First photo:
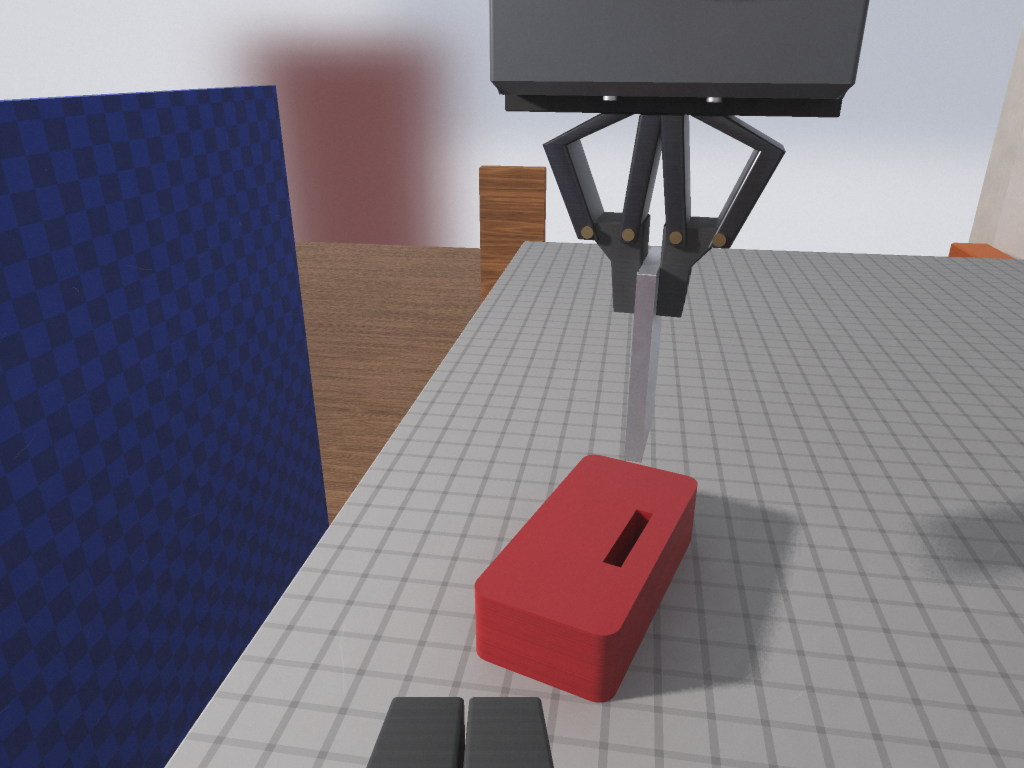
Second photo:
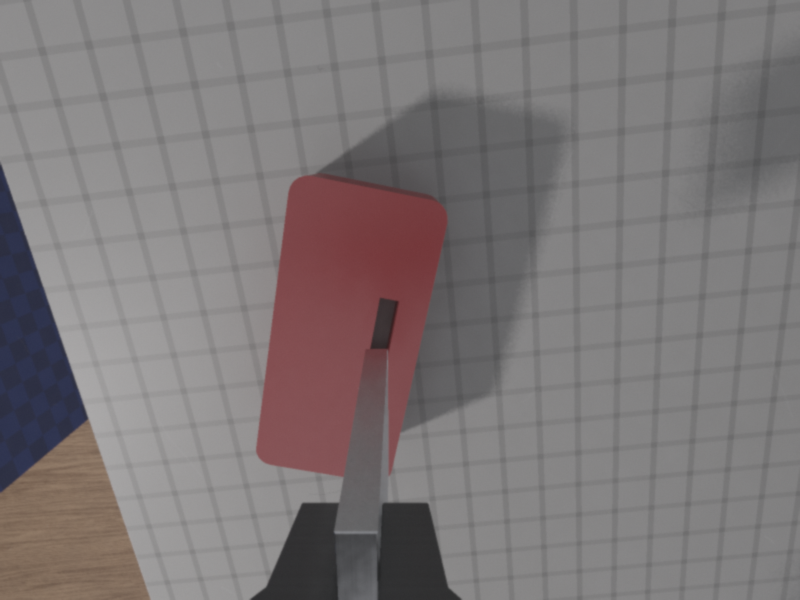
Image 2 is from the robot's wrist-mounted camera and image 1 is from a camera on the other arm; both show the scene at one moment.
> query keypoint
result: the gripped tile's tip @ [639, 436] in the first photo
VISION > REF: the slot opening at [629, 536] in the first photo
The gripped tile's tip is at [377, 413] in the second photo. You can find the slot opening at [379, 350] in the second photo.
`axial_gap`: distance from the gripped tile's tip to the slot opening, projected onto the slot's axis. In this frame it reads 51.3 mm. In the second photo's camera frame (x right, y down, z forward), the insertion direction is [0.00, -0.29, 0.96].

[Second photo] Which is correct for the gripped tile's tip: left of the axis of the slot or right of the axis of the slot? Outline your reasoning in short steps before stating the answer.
Leading end at [377, 413], slot at [379, 350]
Gap along the axis ≈ 51.3 mm
Pushed straight in, it lands at [382, 351]
Its miss has a component of 3.1 px right
Scale that way ≈ 2.36 px/mm
Offset = 3.1 / 2.36 = 1.3 mm
Final answer: right
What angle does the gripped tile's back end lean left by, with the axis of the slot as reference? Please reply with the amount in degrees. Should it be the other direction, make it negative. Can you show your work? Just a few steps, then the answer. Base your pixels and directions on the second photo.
Leading end at [377, 413]
50 mm back along its center line: [368, 527]
If it were straight, that would be at [368, 527]
The difference has a component of 0.0 px left
At about 4.52 px/mm, that's 0.0 / 4.52 = 0.0 mm
Its back end leans asin(0.0 / 50) = 0° that way
Final answer: 0
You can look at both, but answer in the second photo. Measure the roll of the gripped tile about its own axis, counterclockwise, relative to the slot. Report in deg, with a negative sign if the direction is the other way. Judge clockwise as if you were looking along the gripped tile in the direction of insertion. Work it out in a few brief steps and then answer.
Across its leading end, its midline runs from [366, 413] to [388, 413]
Matched to the slot, that would run from [367, 411] to [388, 414]
So it's rolled about 11° counterclockwise
Final answer: +11
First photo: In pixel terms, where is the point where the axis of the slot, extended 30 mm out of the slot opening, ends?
[633, 479]
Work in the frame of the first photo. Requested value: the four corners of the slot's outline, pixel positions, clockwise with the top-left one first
[636, 509], [653, 513], [620, 567], [602, 562]
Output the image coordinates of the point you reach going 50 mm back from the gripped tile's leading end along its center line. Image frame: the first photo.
[648, 324]
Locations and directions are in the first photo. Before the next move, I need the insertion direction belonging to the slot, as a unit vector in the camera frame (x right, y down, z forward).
[0.00, 0.91, 0.41]
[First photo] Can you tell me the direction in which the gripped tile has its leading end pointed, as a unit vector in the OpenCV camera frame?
[0.00, 0.91, 0.41]
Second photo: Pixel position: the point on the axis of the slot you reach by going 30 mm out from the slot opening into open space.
[376, 381]
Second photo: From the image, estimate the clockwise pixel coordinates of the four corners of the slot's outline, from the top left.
[379, 297], [399, 301], [379, 399], [360, 396]
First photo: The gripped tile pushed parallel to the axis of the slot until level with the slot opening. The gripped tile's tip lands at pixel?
[631, 537]
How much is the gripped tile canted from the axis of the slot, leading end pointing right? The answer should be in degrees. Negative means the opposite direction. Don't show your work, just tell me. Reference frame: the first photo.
0
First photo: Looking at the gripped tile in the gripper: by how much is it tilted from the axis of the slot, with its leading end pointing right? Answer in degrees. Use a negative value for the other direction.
0
